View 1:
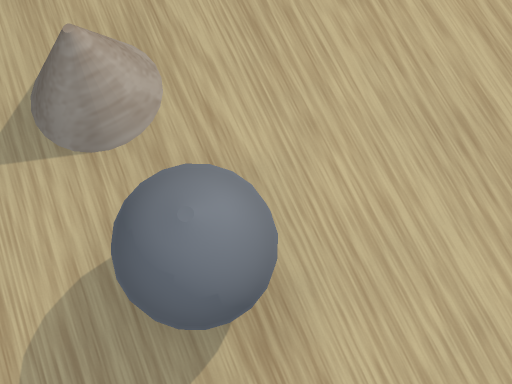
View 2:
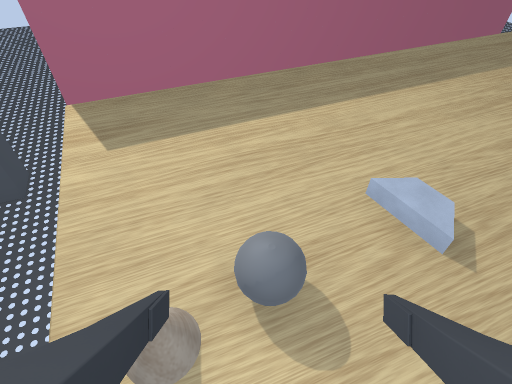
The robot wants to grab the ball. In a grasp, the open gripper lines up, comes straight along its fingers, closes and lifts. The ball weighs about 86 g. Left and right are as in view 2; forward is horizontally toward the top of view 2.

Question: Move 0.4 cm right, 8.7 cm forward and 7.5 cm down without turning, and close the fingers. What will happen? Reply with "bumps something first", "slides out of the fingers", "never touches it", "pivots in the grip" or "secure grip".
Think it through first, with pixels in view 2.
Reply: Open fingertips: [211, 245] and [331, 248]
Their height above the table: 5.7 cm
Way in: clear.
The fingers overlap it by 1.5 cm from their tips.
They meet a corner or a slope.
That's too steep for friction to hold.
Answer: slides out of the fingers
